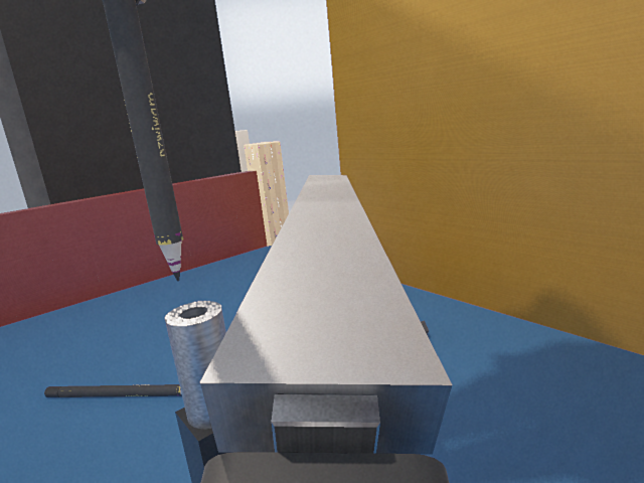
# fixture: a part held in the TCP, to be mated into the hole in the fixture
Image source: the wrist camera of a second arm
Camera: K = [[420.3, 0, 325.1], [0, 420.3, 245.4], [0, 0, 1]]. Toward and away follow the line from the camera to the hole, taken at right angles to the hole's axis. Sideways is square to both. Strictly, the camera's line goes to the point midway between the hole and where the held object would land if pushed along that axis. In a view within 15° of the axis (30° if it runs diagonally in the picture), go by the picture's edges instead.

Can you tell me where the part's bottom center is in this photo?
(178, 280)
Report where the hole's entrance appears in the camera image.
(193, 312)
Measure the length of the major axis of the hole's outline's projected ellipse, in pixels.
29
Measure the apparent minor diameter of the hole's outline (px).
11
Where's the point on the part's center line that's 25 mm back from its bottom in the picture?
(163, 212)
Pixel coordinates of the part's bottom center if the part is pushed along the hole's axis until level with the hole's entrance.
(186, 317)
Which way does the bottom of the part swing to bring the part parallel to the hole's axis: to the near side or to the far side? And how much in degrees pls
0 deg
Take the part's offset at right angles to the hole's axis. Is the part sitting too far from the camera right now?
No
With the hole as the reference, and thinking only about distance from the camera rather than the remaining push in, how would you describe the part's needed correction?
Further from the camera
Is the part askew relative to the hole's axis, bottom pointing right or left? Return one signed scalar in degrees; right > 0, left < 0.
0
